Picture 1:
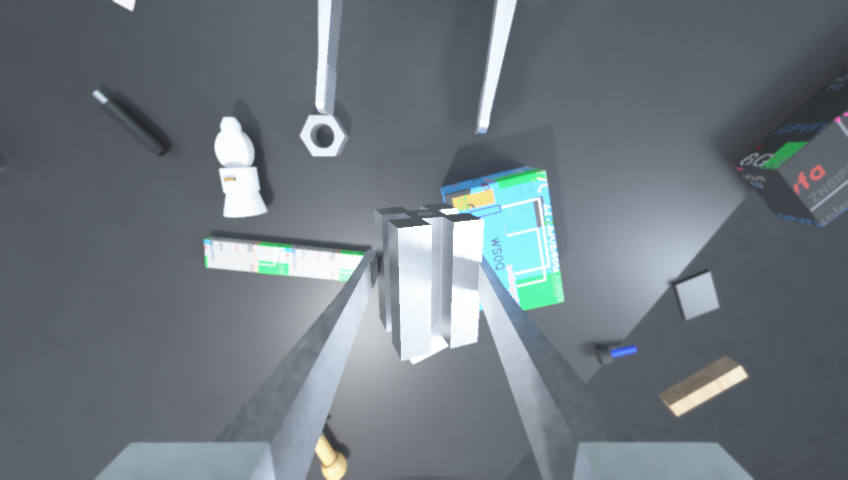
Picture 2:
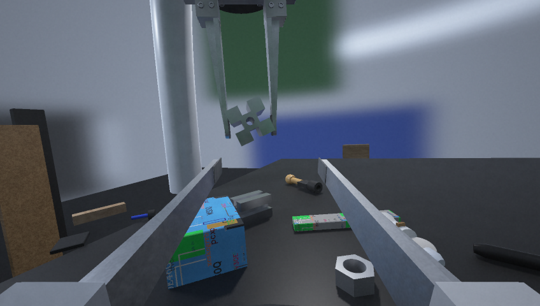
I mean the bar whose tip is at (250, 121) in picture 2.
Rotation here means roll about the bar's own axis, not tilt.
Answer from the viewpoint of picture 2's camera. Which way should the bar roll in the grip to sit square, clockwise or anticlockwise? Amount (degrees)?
Clockwise, 22°
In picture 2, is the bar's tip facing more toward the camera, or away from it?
Toward
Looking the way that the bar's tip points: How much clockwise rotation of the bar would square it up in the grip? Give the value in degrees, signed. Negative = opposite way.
-22
